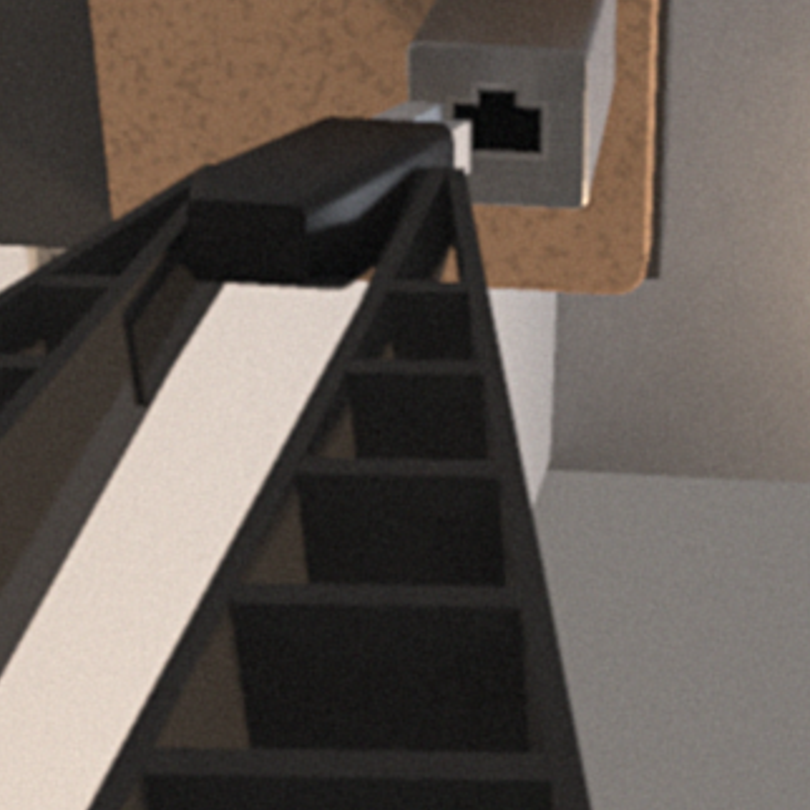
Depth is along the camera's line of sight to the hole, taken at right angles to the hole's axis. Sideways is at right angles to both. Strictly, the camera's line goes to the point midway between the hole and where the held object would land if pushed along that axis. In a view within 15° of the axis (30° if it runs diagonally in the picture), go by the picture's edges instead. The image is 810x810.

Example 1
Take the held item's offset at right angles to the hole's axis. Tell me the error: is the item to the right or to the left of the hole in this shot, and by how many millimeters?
To the left, 7.7 millimeters
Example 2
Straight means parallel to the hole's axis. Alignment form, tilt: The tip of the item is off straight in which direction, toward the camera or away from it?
The tip is off straight by 10° away from the camera.
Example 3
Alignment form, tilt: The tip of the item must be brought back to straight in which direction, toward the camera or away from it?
The tip must be brought back 10° toward the camera.
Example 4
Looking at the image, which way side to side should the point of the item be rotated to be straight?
Left
